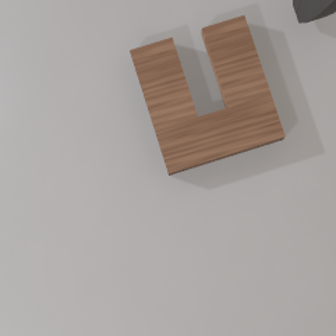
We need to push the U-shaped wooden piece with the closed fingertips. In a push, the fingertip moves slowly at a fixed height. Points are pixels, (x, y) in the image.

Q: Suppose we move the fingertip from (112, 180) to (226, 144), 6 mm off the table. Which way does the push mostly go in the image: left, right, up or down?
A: right

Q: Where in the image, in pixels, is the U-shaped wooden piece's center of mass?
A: (207, 99)

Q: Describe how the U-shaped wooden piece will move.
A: It slides, and turns counterclockwise by about 30° (seen from above).
